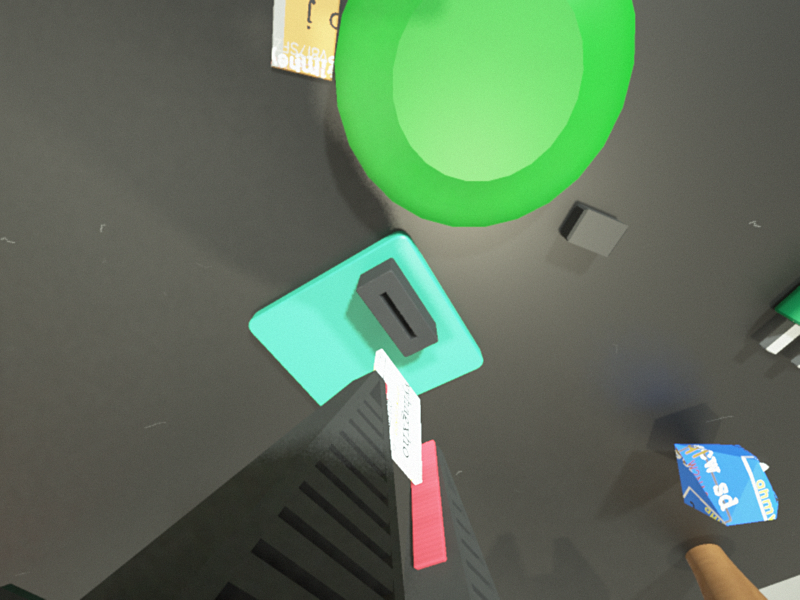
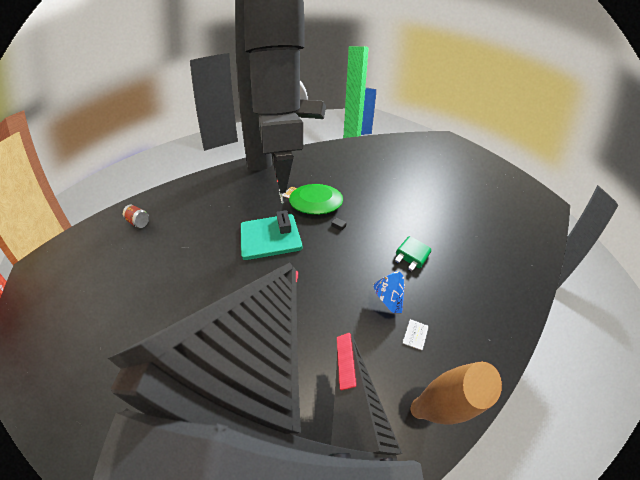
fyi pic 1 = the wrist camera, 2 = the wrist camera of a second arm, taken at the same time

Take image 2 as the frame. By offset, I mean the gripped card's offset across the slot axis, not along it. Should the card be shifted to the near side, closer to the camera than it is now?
No
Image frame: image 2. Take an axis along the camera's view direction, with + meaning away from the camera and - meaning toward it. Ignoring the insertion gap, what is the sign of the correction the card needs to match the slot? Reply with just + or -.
+
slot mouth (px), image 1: (398, 316)
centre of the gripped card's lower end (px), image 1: (398, 376)
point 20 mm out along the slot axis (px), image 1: (398, 345)
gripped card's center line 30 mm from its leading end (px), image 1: (395, 449)
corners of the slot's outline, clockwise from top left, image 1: (379, 295), (385, 292), (417, 337), (410, 340)
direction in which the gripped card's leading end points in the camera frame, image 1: [0.03, -0.45, 0.89]
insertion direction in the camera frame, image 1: [0.01, -0.47, 0.88]
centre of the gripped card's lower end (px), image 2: (281, 198)
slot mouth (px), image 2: (283, 218)
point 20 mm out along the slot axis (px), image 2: (282, 207)
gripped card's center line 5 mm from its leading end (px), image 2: (281, 195)
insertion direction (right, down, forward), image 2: [-0.02, 0.73, 0.68]
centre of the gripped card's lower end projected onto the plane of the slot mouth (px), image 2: (283, 218)
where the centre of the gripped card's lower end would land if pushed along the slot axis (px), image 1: (399, 320)
